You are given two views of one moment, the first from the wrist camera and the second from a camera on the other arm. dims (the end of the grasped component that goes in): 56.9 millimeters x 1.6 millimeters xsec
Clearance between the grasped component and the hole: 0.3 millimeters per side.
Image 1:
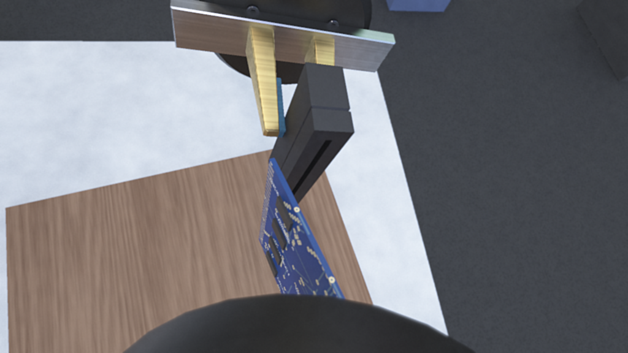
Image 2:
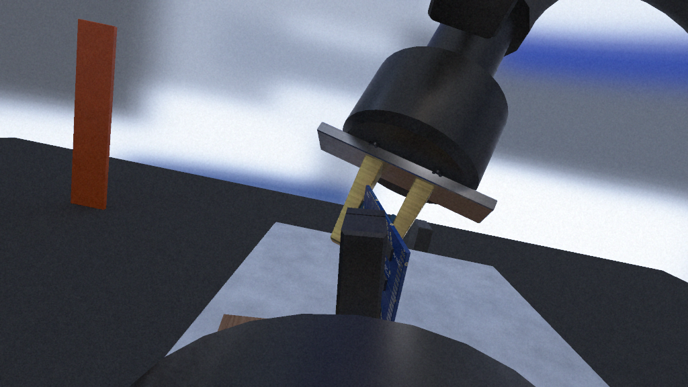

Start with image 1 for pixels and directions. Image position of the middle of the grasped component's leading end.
(264, 205)

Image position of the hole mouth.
(303, 178)

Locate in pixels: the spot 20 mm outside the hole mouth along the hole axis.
(308, 231)

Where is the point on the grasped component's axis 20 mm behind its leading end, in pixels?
(286, 253)

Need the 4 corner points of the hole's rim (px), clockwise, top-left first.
(325, 140), (332, 140), (288, 202), (284, 202)

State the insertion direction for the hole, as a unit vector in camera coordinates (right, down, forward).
[-0.11, -0.92, 0.37]

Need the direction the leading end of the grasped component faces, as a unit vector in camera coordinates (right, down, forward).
[-0.43, -0.78, 0.45]

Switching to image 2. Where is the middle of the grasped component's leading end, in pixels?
(393, 317)

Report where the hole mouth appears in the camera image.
(358, 304)

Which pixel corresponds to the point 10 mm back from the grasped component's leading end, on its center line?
(385, 298)

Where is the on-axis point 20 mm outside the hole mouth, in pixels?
(360, 278)

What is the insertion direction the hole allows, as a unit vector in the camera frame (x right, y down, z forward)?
[-0.08, 0.21, -0.97]

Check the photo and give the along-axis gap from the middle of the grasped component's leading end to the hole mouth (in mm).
8

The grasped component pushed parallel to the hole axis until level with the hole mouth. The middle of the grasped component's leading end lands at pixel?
(395, 329)

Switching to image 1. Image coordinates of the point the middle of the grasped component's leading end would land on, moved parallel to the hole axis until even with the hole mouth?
(263, 186)

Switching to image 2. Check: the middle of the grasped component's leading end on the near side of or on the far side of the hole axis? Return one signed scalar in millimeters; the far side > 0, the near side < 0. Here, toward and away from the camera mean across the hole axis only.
10

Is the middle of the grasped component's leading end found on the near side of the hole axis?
no

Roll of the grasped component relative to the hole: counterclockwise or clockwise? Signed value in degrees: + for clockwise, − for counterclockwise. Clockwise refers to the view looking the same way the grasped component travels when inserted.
-2

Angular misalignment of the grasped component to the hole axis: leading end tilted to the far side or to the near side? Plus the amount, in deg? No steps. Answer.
15° to the far side

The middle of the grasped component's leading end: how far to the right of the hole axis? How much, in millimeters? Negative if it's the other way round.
12

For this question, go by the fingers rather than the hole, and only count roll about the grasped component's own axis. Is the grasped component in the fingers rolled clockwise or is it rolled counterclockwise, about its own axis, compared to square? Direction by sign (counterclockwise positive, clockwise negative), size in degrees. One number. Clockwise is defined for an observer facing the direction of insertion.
-14

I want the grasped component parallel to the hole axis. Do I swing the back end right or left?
right
